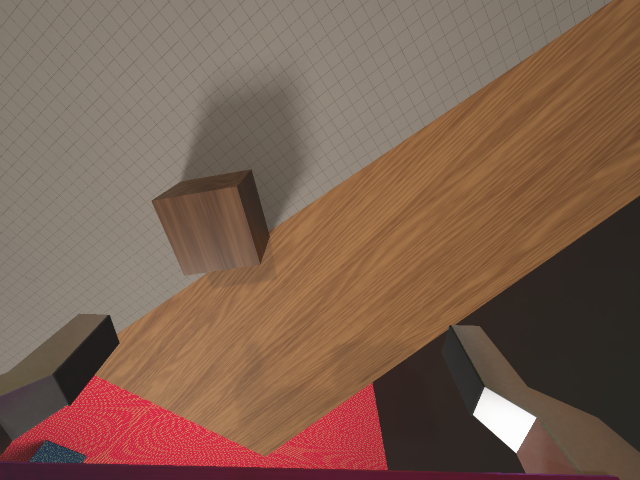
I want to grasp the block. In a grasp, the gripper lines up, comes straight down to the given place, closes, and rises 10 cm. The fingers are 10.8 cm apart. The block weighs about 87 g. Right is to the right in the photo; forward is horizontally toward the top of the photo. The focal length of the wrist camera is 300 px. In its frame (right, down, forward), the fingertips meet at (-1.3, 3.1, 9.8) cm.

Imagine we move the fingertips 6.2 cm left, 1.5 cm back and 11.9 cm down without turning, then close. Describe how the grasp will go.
It's held firmly, and lifts cleanly.

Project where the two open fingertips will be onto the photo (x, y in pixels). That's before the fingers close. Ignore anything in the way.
(136, 224) and (290, 229)
